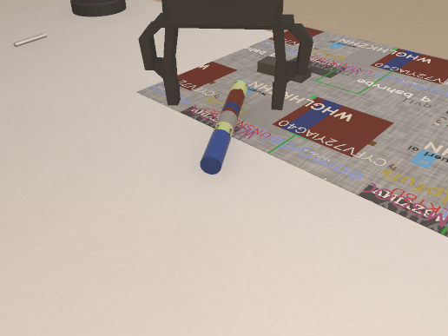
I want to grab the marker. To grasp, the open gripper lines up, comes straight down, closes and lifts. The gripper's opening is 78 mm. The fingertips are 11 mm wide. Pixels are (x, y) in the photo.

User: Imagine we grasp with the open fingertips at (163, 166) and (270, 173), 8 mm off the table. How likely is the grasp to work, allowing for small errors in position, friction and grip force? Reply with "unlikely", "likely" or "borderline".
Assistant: unlikely
